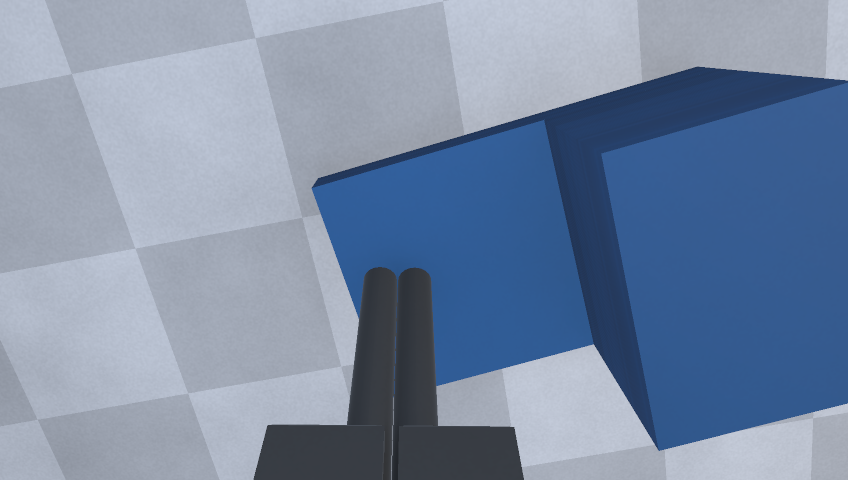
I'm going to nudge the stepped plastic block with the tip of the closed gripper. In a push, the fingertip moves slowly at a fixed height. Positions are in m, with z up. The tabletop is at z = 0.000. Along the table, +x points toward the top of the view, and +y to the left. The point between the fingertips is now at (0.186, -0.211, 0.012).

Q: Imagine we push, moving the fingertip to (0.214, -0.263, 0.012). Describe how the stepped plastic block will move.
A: It slides, and turns clockwise by about 10° (seen from above).
